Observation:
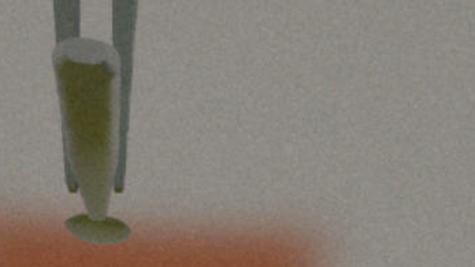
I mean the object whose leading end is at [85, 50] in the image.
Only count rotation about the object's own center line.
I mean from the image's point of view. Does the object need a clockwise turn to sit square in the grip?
no
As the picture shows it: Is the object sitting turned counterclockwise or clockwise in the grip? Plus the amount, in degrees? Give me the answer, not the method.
6° clockwise
